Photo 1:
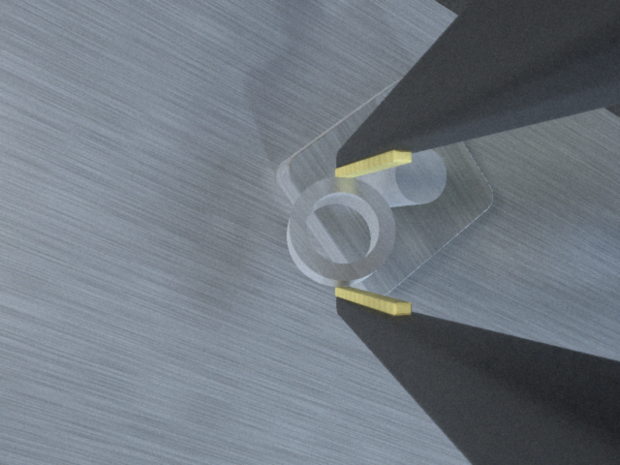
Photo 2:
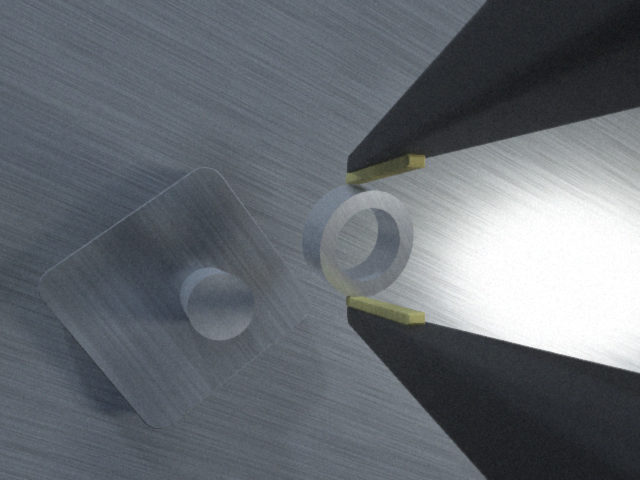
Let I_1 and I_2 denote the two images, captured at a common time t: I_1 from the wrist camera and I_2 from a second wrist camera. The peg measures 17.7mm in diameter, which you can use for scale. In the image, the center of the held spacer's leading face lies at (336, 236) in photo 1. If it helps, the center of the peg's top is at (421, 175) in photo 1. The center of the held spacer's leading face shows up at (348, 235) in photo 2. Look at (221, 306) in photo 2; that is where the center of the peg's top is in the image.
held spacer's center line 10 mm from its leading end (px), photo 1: (342, 227)
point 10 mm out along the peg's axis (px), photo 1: (438, 171)
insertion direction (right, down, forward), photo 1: [-0.30, 0.00, 0.95]
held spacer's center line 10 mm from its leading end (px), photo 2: (368, 245)
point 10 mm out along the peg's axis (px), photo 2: (226, 311)
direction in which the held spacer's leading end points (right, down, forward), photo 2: [-0.46, -0.25, 0.85]
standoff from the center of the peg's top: 10.8 mm
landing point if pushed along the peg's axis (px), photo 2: (334, 235)
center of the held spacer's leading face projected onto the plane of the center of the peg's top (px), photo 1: (324, 236)
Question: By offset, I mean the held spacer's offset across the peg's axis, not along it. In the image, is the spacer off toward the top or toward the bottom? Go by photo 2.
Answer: Top
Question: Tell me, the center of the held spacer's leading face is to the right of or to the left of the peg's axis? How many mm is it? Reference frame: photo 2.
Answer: 31.6 mm right
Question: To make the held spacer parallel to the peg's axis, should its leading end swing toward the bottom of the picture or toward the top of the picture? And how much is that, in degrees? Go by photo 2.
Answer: 14° down
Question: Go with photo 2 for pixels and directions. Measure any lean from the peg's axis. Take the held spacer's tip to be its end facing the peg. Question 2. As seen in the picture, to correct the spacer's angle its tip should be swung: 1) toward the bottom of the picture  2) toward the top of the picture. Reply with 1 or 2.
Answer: 1
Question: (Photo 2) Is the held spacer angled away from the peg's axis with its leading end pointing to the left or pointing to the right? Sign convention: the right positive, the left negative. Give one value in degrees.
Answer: -11
